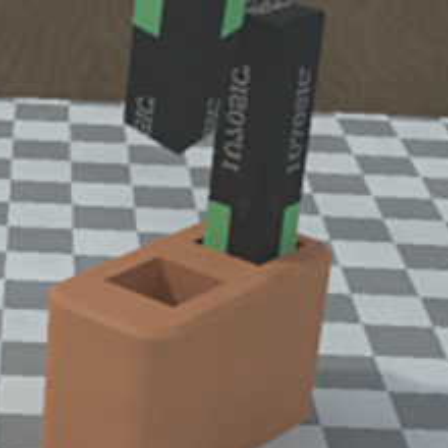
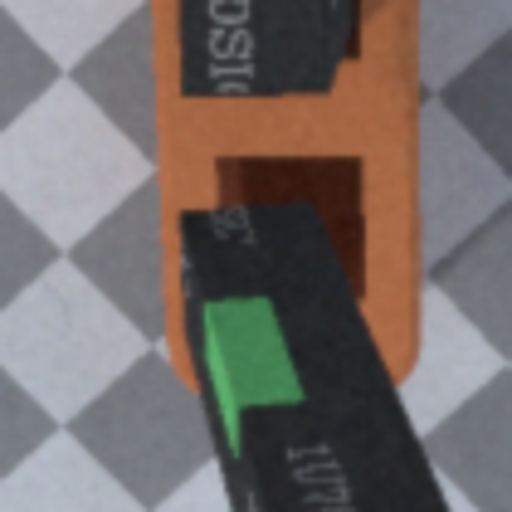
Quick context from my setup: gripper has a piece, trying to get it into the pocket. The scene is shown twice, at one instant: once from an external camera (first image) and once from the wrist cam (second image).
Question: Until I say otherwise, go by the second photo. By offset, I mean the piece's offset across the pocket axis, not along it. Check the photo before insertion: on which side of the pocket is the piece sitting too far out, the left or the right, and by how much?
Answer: The left, 2.9 mm
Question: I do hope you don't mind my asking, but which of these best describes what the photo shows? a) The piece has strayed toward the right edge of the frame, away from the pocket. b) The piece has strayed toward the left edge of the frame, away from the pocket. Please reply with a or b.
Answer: b
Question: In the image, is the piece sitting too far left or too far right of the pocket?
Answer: Left
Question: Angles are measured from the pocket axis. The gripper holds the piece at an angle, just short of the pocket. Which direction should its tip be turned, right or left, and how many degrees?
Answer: Right, 12 degrees
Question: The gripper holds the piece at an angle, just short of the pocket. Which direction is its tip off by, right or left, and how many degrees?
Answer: Left, 12 degrees
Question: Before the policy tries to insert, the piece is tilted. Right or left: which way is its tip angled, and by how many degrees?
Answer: Left, 12 degrees
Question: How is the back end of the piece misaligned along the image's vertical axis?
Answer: Tilted down
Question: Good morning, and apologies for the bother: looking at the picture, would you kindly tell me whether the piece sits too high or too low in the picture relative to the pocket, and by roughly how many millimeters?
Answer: Too high, by 2.1 mm
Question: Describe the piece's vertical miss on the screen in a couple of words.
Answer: Too far up
